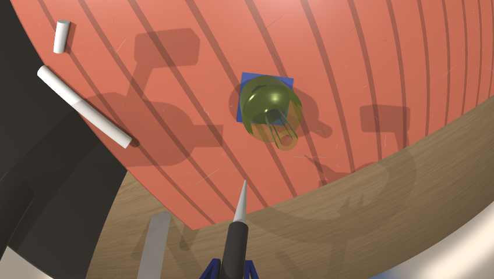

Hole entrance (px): (286, 140)
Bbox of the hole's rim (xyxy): [280, 134, 292, 146]
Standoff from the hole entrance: 3.8 mm
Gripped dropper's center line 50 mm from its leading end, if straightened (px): (254, 245)
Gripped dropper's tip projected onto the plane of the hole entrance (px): (245, 177)
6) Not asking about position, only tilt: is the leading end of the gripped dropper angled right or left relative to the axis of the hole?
Right
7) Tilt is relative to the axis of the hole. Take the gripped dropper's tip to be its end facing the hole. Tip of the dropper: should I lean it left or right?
Left.
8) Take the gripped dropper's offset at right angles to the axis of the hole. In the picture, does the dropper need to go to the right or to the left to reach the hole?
It needs to go to the right.
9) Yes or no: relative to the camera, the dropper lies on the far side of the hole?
Yes
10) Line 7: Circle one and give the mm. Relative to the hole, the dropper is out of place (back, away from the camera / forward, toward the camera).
Back, away from the camera, 17.1 mm
